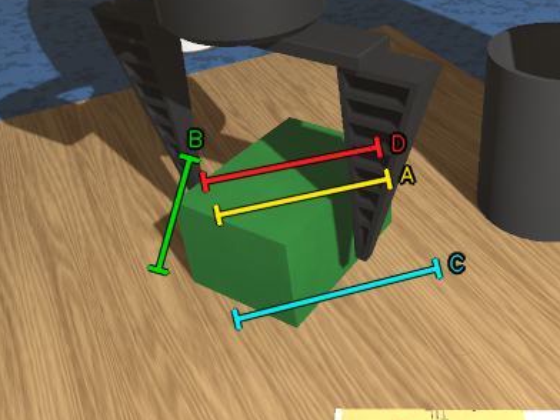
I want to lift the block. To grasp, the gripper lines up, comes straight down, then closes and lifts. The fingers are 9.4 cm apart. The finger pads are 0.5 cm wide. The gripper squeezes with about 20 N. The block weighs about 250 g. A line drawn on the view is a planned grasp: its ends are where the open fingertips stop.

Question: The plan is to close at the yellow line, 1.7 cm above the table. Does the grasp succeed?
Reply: No
